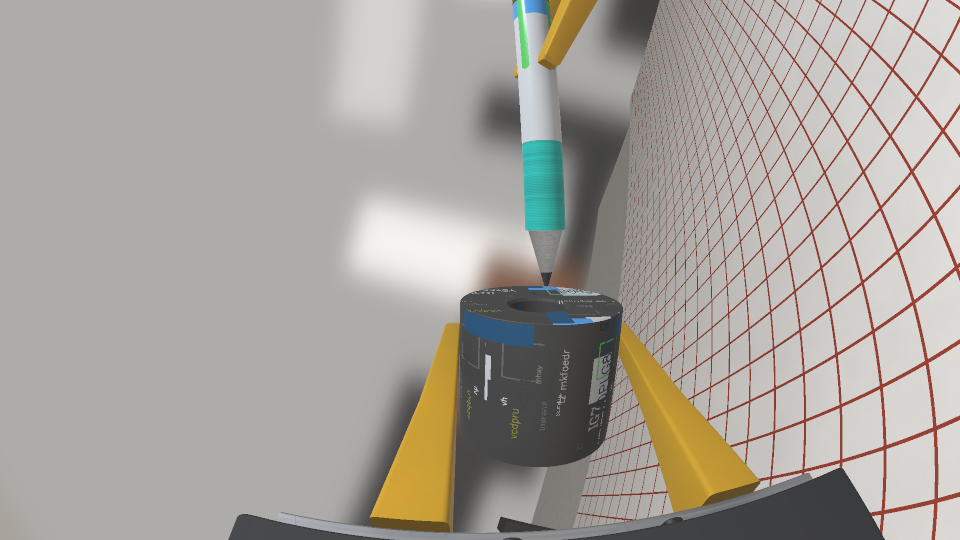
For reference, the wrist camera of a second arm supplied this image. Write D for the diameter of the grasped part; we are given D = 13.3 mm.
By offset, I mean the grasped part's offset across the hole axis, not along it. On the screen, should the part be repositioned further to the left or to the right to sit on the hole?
It should be repositioned further to the left.
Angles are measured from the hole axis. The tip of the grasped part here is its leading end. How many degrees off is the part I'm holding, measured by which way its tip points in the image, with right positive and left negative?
3°
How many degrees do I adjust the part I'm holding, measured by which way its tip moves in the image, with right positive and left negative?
-3°
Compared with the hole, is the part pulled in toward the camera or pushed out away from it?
Pulled in
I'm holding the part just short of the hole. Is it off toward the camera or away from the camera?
It's off toward the camera.
